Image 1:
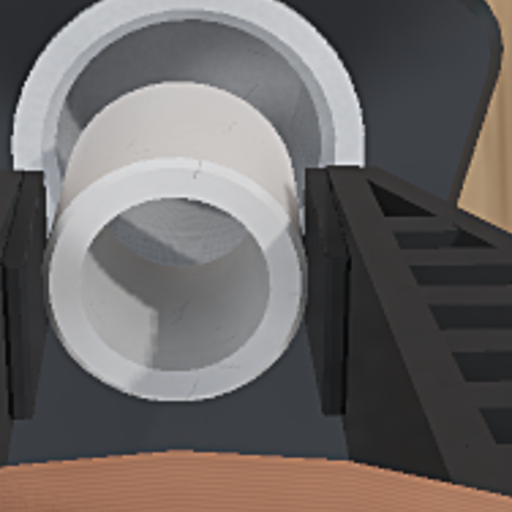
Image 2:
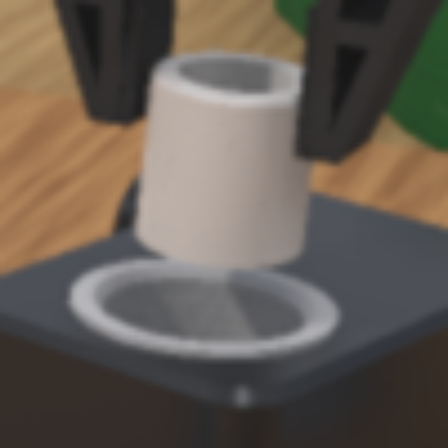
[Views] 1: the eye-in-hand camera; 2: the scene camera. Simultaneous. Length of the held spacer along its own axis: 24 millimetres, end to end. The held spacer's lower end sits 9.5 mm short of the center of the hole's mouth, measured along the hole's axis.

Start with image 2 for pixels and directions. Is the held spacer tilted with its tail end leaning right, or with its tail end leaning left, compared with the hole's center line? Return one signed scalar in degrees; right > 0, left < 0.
1
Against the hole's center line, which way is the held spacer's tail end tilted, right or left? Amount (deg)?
1° right
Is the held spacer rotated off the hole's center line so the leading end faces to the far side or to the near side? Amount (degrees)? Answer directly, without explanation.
1° to the far side
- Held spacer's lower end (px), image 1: (179, 191)
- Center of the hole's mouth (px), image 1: (188, 152)
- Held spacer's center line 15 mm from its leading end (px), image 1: (176, 248)
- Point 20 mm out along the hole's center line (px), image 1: (191, 223)
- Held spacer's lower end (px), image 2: (218, 238)
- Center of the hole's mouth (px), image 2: (203, 302)
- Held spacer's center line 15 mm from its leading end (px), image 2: (230, 135)
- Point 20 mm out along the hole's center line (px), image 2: (216, 166)
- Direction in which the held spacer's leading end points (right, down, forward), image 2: [-0.06, 0.91, 0.40]
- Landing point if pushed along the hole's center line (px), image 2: (212, 302)
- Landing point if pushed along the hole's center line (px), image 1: (179, 159)
